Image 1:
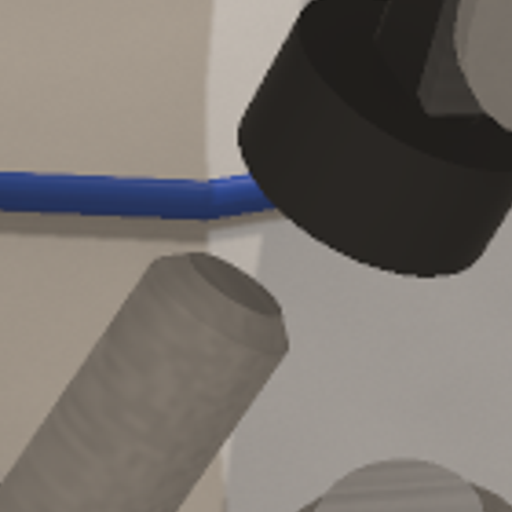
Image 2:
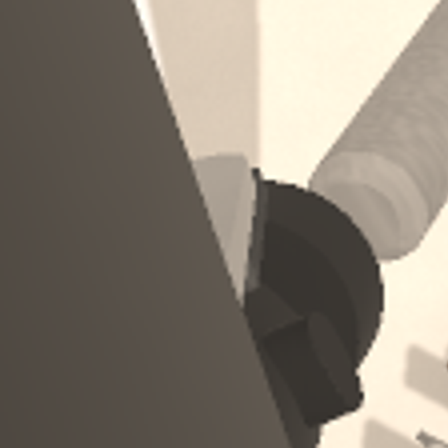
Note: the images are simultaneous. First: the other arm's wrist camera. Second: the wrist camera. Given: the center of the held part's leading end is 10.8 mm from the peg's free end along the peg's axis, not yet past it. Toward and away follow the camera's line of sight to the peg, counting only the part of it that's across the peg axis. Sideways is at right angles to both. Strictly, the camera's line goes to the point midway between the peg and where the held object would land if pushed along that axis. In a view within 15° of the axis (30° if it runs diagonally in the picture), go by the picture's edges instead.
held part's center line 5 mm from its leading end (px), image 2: [258, 308]

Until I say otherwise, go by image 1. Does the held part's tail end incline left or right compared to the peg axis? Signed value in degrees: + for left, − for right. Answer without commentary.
4

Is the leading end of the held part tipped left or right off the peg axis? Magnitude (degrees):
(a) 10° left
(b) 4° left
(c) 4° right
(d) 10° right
c
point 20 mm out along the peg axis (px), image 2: [275, 341]

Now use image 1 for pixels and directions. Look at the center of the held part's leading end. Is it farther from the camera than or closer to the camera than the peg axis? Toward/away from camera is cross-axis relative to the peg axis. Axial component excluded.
farther

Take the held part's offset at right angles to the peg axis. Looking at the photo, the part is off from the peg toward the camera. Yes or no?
No
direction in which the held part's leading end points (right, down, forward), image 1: [-0.49, 0.76, 0.42]
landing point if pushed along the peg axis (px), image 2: [317, 226]
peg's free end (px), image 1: [235, 283]
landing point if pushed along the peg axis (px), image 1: [282, 302]
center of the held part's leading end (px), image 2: [273, 289]
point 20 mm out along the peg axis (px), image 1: [387, 63]
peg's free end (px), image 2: [359, 218]

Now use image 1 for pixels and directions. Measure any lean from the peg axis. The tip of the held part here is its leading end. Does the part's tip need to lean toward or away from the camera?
It needs to lean toward the camera.

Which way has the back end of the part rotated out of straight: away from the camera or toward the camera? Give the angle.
Toward the camera, 17°
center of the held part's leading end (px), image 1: [362, 186]
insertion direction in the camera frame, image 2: [0.37, -0.57, 0.74]

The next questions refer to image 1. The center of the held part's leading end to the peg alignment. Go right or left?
left

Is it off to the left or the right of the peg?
right
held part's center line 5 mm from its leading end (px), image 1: [392, 135]
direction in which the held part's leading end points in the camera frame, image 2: [0.24, -0.35, 0.90]
